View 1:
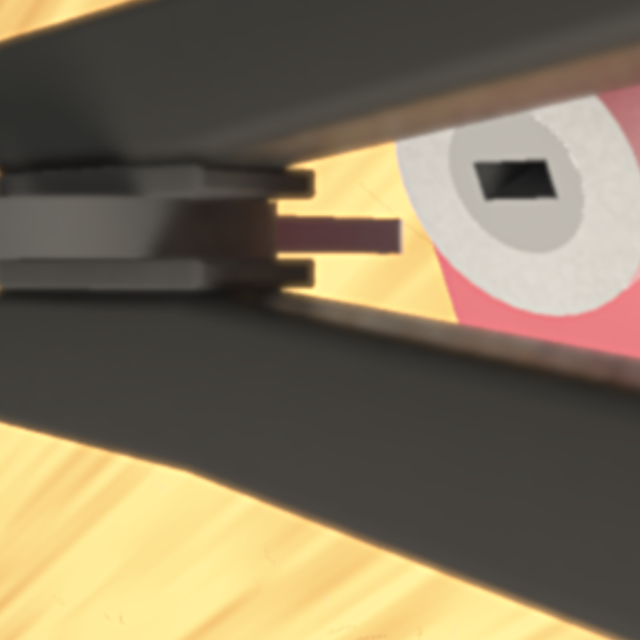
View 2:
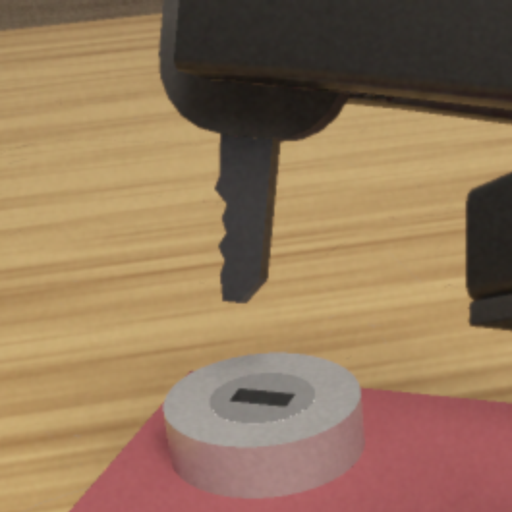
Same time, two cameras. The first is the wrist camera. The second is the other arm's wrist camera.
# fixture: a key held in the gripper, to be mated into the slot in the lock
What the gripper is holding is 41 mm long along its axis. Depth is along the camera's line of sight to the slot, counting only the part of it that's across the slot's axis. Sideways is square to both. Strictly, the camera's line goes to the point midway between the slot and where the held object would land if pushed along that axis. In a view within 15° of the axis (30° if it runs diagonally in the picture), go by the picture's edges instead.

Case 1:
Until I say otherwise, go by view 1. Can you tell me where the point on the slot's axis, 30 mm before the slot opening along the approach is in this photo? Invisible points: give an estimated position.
(260,354)

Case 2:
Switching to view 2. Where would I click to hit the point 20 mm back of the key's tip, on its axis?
(250,127)

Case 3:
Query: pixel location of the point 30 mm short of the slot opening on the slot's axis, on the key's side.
(235,158)

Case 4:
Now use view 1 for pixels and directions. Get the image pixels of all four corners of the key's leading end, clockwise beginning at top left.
(383,219), (403,219), (403,254), (383,255)

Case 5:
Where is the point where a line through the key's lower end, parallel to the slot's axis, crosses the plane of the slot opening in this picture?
(488,172)

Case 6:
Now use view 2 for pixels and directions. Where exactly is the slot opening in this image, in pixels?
(262,397)

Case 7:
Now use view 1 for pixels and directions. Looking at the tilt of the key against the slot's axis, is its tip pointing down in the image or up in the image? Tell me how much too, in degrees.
Down, 22°

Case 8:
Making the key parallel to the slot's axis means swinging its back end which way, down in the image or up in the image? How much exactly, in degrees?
Down, 22°

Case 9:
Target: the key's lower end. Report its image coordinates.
(393,237)

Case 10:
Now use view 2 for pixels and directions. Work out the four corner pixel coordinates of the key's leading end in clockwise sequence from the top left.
(222,301), (231,301), (247,303), (238,303)

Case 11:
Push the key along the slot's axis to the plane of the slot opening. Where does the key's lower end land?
(245,393)

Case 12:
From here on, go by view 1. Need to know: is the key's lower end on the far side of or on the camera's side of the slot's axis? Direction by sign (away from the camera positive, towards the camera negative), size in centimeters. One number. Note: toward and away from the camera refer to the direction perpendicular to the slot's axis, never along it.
0.19

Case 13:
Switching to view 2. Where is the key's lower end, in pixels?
(234,302)

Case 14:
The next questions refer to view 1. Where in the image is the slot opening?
(515,179)

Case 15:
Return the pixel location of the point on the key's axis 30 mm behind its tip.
(91,231)

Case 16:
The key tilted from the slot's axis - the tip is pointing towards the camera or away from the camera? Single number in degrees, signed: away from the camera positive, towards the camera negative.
13

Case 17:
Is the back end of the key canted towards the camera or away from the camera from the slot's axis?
Towards
